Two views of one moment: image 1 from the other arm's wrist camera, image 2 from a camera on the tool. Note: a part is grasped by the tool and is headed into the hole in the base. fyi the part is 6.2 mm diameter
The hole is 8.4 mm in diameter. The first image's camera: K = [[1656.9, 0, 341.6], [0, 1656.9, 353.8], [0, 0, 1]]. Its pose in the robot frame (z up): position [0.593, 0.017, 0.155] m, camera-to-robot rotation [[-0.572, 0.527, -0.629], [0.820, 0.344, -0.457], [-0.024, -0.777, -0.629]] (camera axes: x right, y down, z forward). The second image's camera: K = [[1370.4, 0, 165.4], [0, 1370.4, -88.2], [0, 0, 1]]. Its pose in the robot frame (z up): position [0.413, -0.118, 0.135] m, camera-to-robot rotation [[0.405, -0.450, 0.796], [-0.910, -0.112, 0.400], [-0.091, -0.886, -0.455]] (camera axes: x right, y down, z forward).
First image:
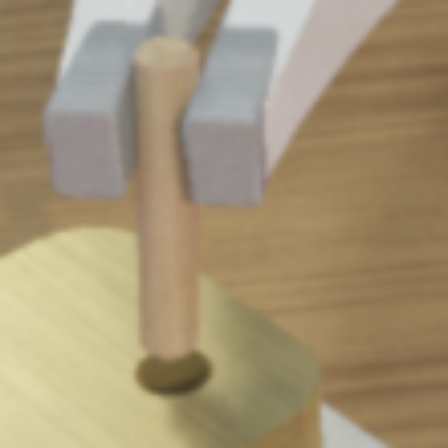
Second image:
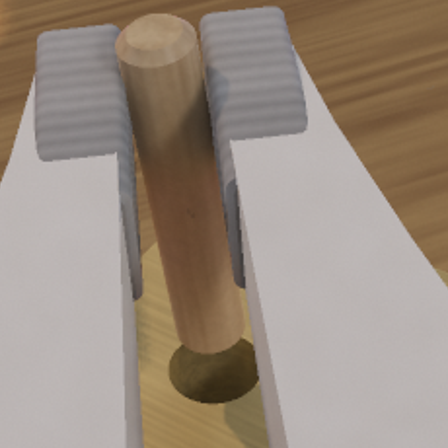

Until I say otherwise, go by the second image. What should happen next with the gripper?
Swing the part's rear end 3° right and 6° farther from the camera, pivoting on its lower end. Then push it straight in.

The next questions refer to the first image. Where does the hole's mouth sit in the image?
(173, 371)

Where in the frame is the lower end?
(169, 348)

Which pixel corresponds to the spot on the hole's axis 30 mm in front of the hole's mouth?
(145, 126)

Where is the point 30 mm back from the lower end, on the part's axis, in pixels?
(166, 83)

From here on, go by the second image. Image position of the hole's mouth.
(215, 367)

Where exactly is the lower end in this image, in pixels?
(211, 331)

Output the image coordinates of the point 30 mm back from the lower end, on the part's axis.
(161, 70)

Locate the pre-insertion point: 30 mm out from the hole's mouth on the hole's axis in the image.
(186, 87)

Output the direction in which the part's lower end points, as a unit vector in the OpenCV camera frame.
[0.15, 0.83, 0.54]

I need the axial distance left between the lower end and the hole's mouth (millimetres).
4 mm

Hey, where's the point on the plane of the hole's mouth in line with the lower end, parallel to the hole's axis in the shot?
(215, 361)

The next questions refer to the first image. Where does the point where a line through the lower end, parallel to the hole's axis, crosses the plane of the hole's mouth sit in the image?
(172, 374)

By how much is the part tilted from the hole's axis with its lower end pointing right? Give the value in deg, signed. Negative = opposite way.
-5

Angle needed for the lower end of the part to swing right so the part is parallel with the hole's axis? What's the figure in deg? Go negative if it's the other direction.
5
